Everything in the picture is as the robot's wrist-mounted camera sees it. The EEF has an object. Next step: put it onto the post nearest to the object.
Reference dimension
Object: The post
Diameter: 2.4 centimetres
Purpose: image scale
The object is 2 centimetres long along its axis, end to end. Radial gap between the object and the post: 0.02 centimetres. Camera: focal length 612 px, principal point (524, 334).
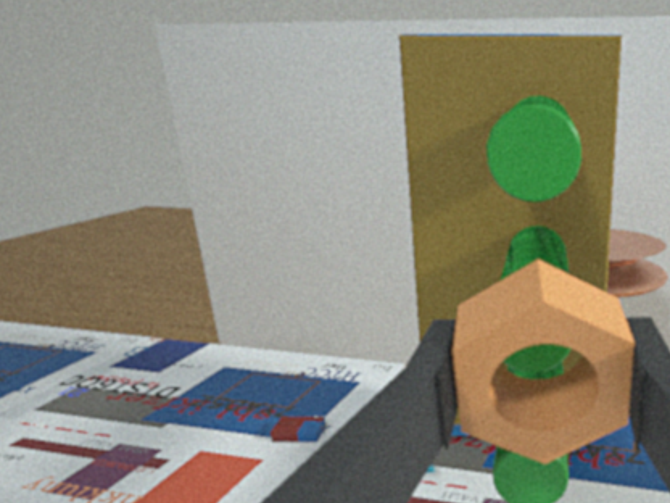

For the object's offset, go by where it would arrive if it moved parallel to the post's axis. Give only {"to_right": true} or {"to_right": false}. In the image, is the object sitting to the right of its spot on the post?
{"to_right": true}
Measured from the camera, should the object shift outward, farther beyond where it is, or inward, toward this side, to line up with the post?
Outward
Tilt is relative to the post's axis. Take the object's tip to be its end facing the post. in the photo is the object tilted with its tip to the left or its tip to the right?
left
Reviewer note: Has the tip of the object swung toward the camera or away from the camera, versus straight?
The tip has swung 9° toward the camera.
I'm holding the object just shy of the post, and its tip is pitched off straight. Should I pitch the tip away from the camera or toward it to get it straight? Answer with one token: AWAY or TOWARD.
AWAY
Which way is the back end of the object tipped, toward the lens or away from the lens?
Away from the lens
